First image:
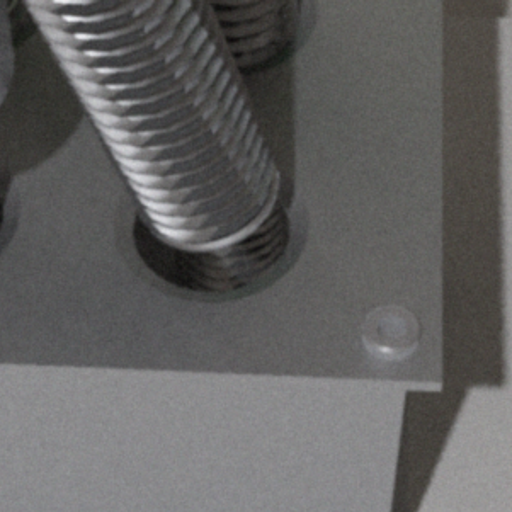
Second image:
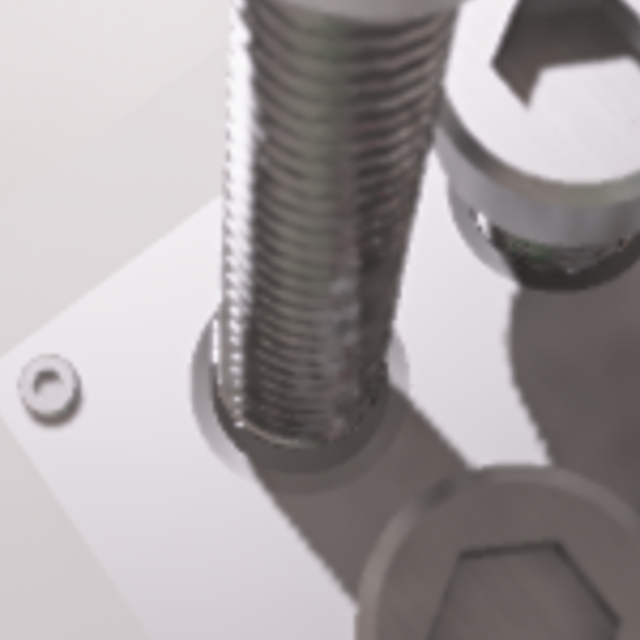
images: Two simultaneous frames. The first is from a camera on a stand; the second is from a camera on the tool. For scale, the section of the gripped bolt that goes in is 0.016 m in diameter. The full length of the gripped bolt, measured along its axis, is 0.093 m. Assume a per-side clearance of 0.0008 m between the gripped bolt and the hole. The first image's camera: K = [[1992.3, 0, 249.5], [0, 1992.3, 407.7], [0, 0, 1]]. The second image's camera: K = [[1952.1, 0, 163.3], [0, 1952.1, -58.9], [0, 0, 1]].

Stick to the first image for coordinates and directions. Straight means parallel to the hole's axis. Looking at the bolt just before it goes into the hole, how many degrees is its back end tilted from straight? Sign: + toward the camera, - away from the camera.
+4°
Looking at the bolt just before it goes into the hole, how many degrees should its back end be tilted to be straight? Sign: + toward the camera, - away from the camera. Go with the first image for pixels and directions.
-4°
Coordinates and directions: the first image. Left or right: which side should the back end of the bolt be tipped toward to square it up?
Right
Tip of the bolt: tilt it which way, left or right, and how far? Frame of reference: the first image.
14° to the left
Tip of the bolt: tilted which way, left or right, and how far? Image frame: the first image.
14° to the right
